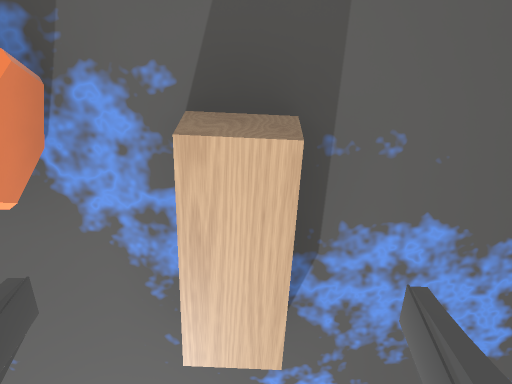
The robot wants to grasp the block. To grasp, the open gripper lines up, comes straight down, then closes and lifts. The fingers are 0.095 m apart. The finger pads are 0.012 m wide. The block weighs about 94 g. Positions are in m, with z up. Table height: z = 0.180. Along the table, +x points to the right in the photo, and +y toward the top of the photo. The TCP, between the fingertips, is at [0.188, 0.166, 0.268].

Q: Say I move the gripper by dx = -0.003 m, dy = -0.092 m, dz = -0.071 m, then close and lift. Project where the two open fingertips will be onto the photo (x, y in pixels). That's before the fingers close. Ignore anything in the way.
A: [136, 345] and [327, 349]

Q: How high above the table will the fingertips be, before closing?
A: 0.018 m

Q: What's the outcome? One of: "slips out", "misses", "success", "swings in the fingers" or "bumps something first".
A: success

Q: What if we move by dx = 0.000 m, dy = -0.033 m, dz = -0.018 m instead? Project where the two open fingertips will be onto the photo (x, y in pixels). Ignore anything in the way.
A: [83, 335] and [371, 342]
